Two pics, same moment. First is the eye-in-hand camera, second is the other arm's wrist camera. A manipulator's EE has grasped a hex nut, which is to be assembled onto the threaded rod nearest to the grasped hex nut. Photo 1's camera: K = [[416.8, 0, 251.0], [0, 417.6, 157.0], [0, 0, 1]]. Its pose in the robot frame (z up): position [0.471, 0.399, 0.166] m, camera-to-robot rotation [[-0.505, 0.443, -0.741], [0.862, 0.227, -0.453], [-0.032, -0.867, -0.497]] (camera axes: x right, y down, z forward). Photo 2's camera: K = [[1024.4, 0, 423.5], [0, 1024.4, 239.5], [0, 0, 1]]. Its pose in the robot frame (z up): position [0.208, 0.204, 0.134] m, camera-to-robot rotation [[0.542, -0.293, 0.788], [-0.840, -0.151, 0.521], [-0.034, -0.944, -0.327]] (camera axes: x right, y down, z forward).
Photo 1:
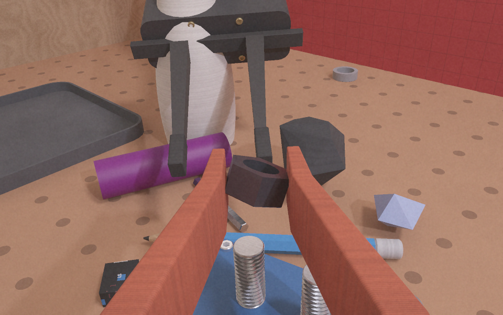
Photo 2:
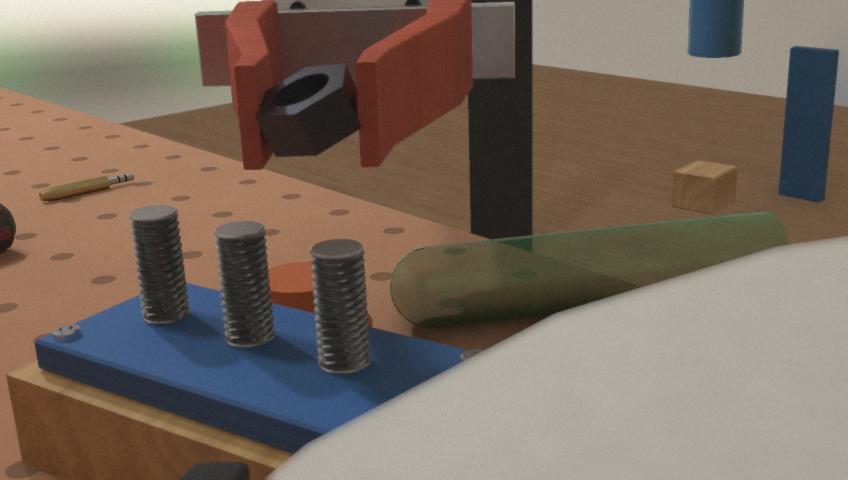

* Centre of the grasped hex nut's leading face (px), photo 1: (252, 194)
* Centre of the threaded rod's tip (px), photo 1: (248, 245)
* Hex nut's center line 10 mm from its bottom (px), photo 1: (260, 167)
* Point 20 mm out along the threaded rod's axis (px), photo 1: (246, 201)
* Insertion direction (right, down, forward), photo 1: [0.03, 0.87, 0.50]
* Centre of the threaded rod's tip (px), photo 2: (336, 247)
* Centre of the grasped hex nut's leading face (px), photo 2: (320, 131)
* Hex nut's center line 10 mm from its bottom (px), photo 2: (301, 90)
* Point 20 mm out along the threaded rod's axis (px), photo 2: (331, 157)
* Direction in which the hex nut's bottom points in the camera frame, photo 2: [0.35, 0.78, 0.52]
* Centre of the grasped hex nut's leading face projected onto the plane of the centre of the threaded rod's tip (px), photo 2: (328, 242)
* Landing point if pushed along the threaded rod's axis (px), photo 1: (254, 251)
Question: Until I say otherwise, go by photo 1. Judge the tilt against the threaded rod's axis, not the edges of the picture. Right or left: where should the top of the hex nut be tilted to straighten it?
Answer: left
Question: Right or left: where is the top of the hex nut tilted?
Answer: right
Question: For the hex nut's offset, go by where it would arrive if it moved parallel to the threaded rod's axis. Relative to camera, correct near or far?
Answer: Far
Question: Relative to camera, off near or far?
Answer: Near
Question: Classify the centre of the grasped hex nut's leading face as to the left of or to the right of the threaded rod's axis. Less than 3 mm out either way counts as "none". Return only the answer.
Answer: none
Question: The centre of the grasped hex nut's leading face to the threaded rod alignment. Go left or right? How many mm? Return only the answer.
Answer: Left, 2 mm
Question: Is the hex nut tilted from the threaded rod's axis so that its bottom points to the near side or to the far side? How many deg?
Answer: Near side, 15 deg
